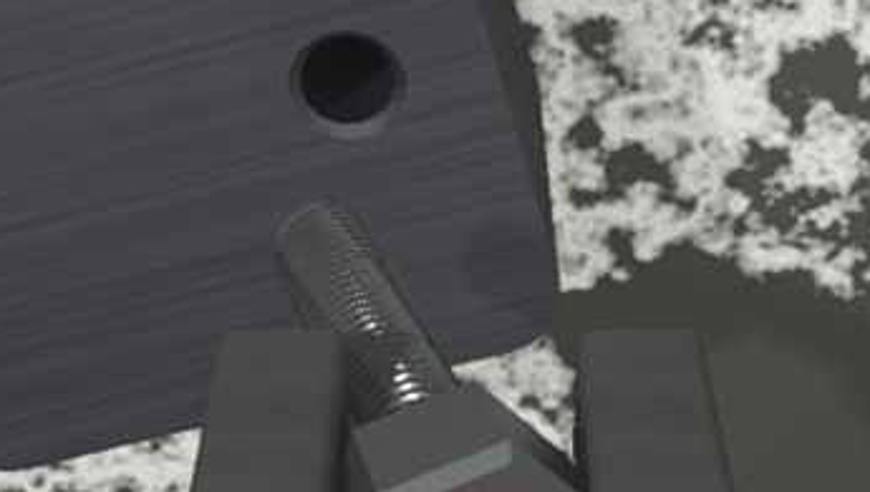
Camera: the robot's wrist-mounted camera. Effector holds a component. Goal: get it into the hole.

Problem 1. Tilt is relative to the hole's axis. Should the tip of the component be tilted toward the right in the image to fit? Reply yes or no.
yes

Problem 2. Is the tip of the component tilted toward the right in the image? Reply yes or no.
no

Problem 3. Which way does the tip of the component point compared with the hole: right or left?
Left

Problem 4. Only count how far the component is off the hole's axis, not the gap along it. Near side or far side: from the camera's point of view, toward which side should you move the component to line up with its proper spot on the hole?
Near side

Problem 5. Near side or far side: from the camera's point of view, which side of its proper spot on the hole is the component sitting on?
Far side

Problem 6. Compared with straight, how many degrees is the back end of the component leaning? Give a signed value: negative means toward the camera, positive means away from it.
-12°
